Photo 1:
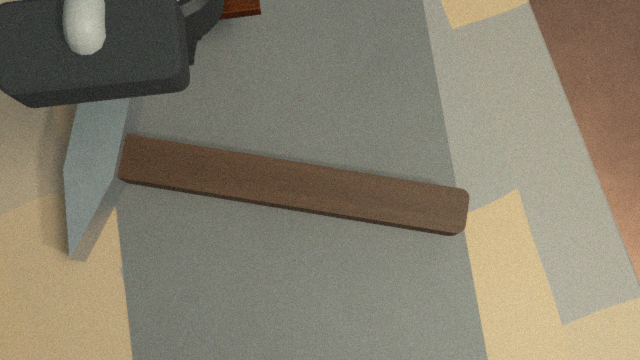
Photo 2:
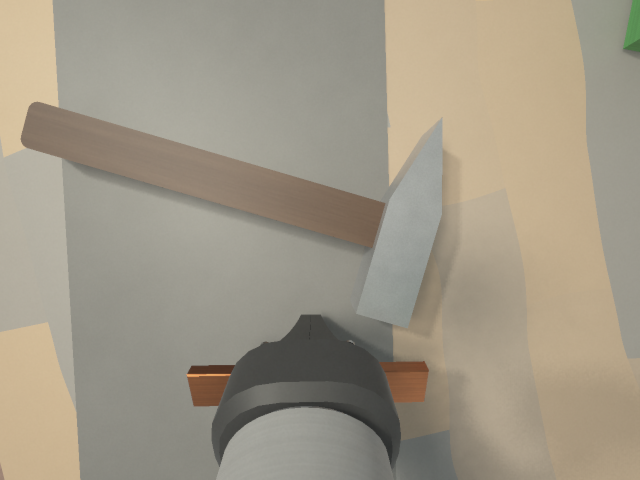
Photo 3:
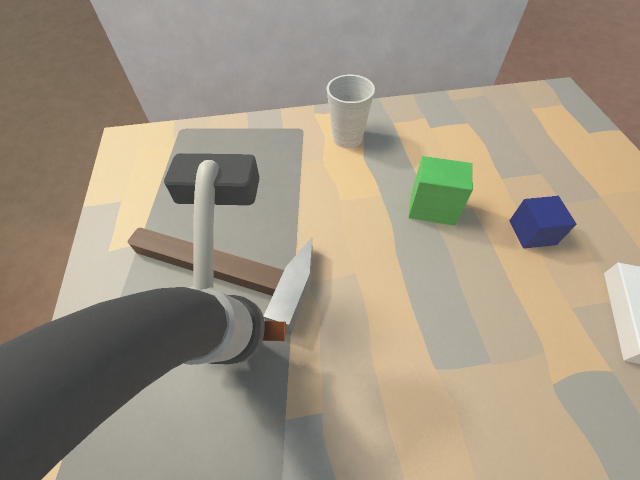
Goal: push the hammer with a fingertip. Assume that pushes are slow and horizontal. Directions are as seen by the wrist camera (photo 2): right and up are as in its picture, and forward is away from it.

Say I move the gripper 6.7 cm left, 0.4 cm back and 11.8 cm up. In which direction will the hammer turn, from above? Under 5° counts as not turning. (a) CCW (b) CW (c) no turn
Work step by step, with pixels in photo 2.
The push goes from (310, 316) to (199, 121).
In photo 2, it goes mostly up.
The center of mass is at (378, 232).
The push's line passes left of the center of mass.
Pushing up, left of the center of mass, turns it clockwise.
Answer: b
